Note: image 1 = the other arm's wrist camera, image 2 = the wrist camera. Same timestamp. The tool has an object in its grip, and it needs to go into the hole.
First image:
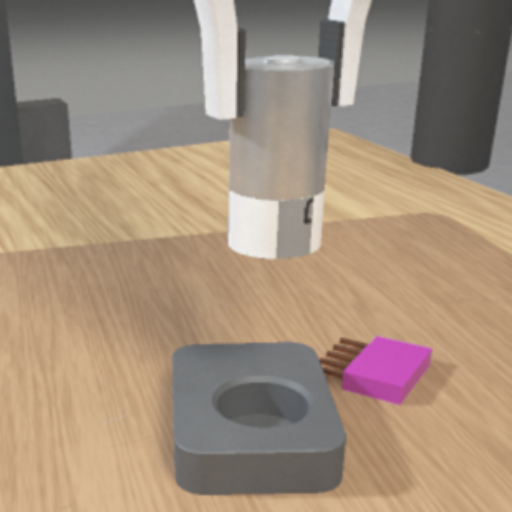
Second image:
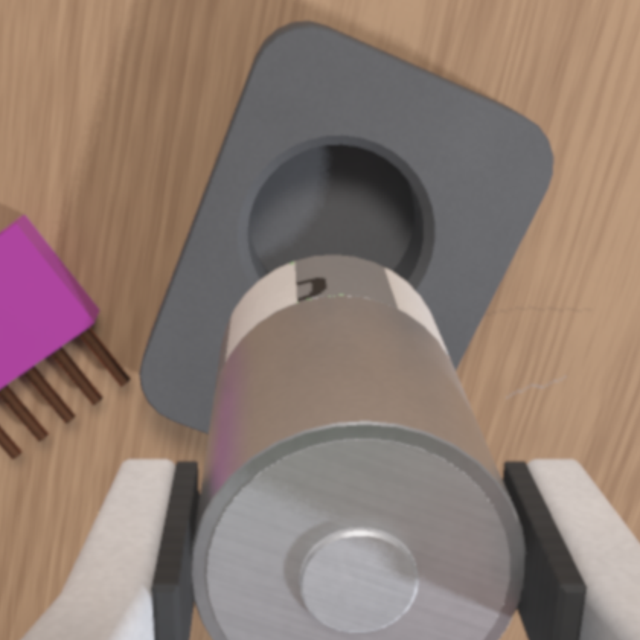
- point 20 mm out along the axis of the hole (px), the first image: [264, 354]
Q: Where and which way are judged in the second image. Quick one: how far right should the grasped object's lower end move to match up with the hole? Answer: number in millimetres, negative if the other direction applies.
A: 4.5
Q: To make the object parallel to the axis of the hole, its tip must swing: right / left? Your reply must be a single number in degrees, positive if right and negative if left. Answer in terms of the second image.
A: -0.5
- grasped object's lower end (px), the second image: [330, 362]
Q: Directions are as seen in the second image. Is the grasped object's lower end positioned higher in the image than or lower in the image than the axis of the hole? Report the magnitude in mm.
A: 4.4 mm lower
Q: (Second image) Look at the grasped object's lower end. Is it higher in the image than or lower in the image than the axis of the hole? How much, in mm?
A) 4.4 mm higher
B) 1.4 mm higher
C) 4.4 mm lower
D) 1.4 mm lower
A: C
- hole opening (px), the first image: [262, 400]
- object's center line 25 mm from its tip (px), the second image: [338, 429]
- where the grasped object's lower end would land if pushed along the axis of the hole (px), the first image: [267, 392]
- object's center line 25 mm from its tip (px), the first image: [277, 173]
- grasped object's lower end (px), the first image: [273, 243]
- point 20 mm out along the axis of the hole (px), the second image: [342, 262]
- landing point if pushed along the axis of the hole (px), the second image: [313, 259]
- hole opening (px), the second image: [336, 237]
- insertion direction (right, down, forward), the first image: [0.04, 0.87, 0.49]
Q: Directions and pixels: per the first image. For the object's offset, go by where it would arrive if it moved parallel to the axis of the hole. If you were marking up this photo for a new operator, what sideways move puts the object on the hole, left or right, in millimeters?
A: Left, 1.7 mm
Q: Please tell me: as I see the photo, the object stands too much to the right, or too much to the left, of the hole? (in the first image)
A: Too much to the right
